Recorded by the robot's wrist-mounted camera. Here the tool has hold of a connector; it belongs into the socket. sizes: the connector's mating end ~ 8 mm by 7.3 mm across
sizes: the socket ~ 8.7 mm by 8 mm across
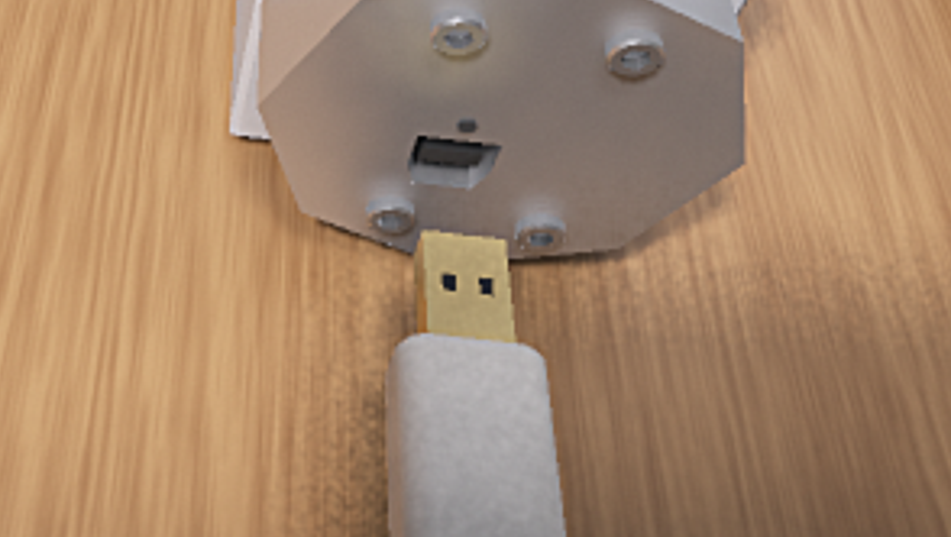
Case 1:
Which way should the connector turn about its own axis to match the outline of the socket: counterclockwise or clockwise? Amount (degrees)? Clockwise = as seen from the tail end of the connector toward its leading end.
1° clockwise
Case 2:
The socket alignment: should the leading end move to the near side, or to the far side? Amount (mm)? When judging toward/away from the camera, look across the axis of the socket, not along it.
0.8 mm to the near side
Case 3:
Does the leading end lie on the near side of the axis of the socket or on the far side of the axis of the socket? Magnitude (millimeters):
0.8 mm to the far side
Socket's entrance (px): x=450, y=163
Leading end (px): x=455, y=254
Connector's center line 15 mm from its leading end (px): x=465, y=394
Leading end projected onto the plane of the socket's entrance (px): x=448, y=168
